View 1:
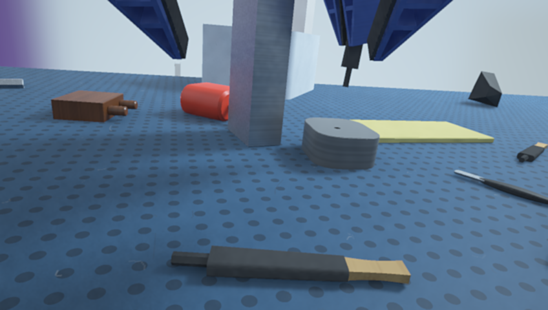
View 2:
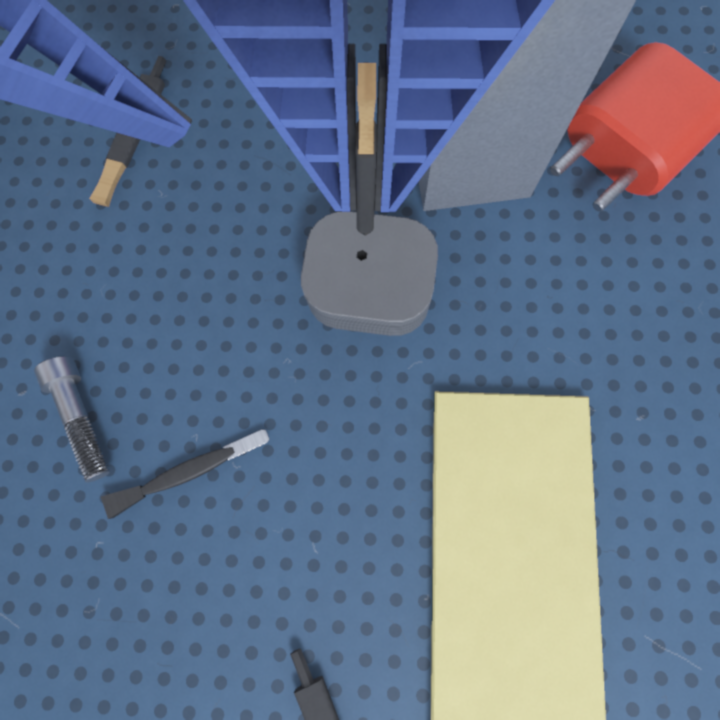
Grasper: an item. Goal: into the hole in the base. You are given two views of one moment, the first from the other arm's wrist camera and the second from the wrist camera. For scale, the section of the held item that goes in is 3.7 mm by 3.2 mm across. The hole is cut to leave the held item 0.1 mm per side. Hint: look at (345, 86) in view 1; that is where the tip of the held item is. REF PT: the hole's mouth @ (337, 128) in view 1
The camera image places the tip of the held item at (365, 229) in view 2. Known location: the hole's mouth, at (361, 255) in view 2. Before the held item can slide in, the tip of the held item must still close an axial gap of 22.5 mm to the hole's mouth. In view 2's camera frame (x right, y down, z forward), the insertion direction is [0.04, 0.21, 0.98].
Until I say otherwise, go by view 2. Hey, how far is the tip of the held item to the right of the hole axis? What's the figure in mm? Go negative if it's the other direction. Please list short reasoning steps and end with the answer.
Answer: Tip at (365, 229), hole at (361, 255)
Gap along the axis ≈ 22.5 mm
Pushed straight in, it lands at (367, 261)
Its miss has a component of 4.9 px to the right
Scale that way ≈ 3.07 px/mm
Offset = 4.9 / 3.07 = 1.6 mm
Answer: 1.6
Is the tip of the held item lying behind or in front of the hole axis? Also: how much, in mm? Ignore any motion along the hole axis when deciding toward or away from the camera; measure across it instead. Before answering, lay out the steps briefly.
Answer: View 2: tip at (365, 229), hole at (361, 255)
View 1: tip at (345, 86), hole at (337, 128)
Let g be the gap along the axis, d the offset away from view 2's camera, and s the offset to the right in view 2
s ≈ 1.6 mm
In view 2 it looks 7.0 mm out along the axis: 0.4 g + 0.92 d - 0.01 s = 7.0
In view 1 it looks 22.5 mm out along the axis: 0.97 g - 0.13 d + 0.19 s = 22.5
Solving: g = 22.6 mm, d = -2.2 mm
Answer: in front, 2.2 mm
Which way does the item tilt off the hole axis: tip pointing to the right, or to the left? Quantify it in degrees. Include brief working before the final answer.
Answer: Tip at (365, 229)
50 mm back along its center line: (366, 132)
If it were straight, that would be at (357, 111)
The difference has a component of 7.0 px to the right
At about 5.25 px/mm, that's 7.0 / 5.25 = 1.3 mm
Its top leans asin(1.3 / 50) = 1° that way, so its tip points to the left
Answer: left, 1°
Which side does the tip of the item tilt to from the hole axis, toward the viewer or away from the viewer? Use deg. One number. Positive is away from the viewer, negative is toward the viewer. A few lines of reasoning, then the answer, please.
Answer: Tip at (365, 229)
50 mm back along its center line: (366, 132)
If it were straight, that would be at (357, 111)
The difference has a component of 20.9 px toward the viewer
At about 4.61 px/mm, that's 20.9 / 4.61 = 4.5 mm
Its top leans asin(4.5 / 50) = 5° that way, so its tip points away from the viewer
Answer: 5
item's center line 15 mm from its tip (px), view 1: (351, 58)
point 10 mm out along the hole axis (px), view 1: (340, 110)
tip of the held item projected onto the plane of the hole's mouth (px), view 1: (339, 127)
